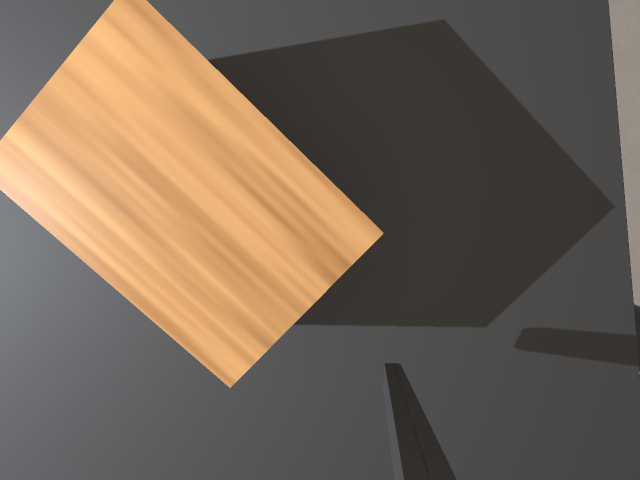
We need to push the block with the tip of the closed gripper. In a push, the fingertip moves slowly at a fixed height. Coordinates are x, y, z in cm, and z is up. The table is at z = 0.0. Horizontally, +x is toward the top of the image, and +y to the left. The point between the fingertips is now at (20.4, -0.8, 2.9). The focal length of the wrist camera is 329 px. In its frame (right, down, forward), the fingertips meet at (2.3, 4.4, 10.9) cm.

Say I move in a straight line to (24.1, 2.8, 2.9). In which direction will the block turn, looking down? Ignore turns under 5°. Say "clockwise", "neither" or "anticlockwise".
neither

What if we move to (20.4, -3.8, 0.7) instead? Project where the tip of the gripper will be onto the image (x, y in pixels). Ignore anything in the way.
(452, 342)

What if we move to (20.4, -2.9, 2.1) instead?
(444, 360)
